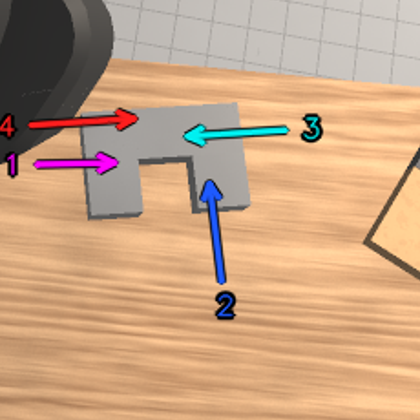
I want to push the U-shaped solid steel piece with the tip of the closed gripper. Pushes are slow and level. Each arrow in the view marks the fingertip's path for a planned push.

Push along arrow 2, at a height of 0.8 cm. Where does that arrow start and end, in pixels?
From (221, 281) to (209, 183)

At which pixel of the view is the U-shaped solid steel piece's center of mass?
(161, 156)

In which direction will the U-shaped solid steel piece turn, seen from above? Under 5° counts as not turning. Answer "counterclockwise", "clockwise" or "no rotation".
counterclockwise
